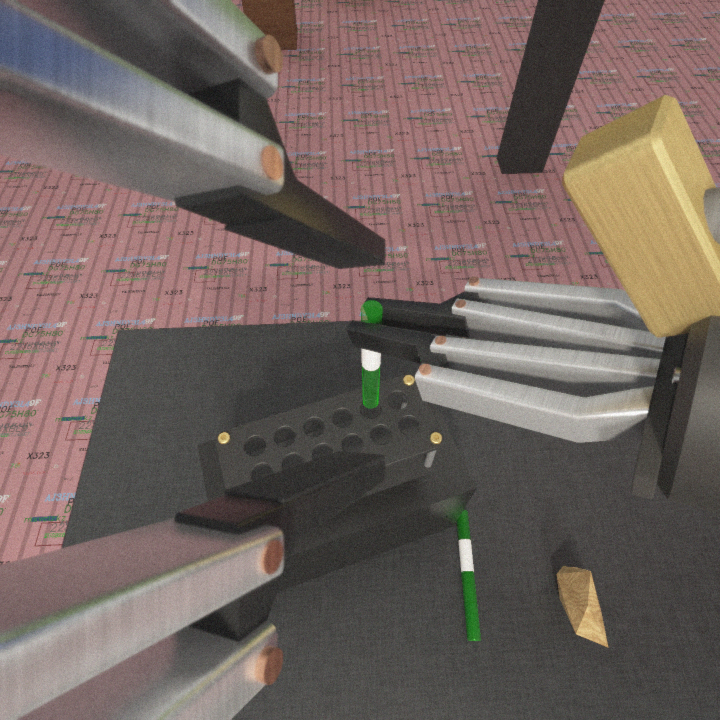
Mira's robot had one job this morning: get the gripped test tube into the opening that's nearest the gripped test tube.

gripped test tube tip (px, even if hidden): (370, 402)
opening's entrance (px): (370, 408)
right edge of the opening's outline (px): (380, 409)
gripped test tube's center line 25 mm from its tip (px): (370, 382)
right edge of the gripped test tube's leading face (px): (377, 402)
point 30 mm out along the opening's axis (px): (371, 384)
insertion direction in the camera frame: [0.00, 0.53, 0.85]
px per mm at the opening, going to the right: 1.6
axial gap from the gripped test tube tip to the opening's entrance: 5.6 mm
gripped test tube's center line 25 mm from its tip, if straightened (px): (371, 381)
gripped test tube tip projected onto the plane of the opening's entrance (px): (370, 406)
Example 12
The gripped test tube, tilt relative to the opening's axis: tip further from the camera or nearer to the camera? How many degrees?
1° further
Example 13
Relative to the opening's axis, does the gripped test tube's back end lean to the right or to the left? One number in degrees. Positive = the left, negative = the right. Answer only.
1
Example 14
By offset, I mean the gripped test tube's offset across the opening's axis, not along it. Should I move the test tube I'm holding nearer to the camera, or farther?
I should move it nearer.
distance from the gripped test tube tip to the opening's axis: 1.6 mm
